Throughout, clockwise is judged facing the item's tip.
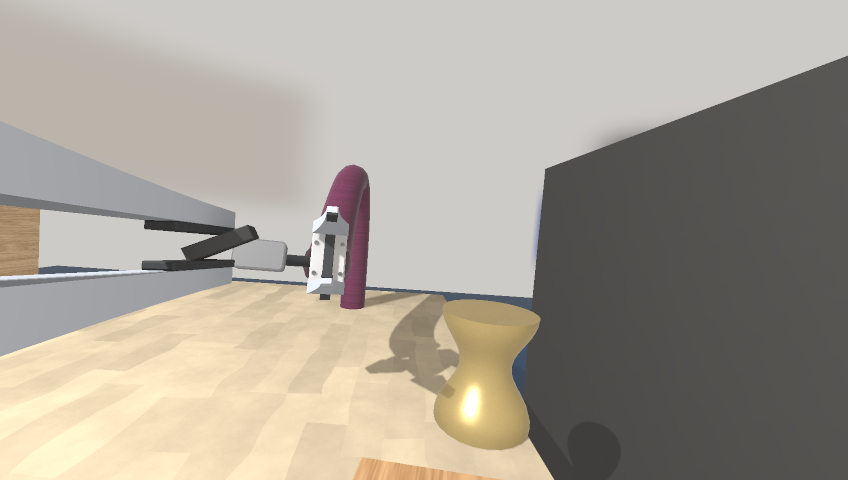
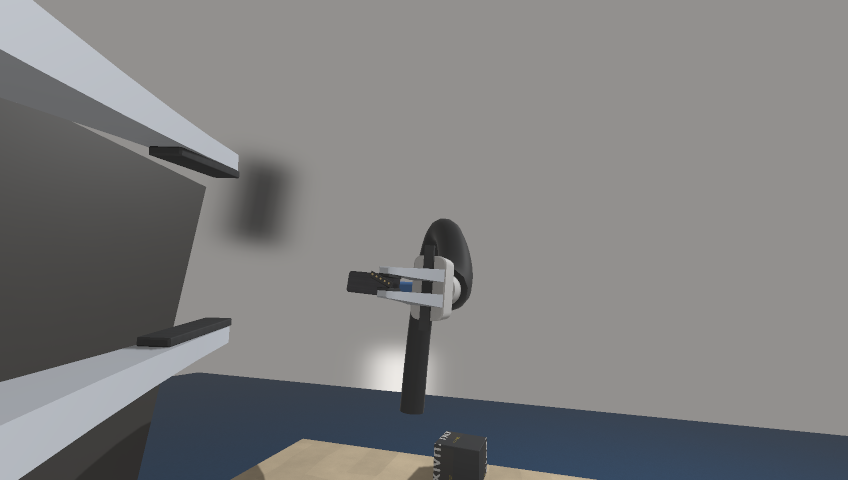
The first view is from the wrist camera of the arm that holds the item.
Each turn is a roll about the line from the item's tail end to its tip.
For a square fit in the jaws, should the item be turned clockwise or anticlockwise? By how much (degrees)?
anticlockwise, 25.0°
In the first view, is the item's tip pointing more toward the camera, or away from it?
away
